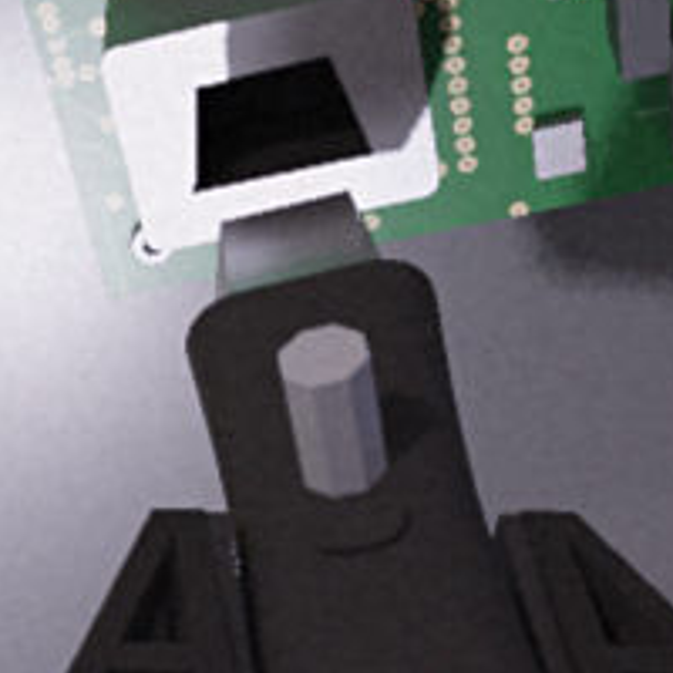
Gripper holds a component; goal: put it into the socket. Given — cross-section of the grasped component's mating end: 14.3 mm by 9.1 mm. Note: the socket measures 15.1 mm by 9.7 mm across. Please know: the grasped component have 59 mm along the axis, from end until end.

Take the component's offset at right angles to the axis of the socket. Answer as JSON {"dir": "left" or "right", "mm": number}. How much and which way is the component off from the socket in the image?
{"dir": "right", "mm": 0.8}
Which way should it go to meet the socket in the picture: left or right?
Left
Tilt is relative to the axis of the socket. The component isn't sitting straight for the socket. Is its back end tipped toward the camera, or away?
Away
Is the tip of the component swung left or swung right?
It's swung left.
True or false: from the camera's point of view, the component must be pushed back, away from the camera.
False
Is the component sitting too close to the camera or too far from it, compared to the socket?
Too far
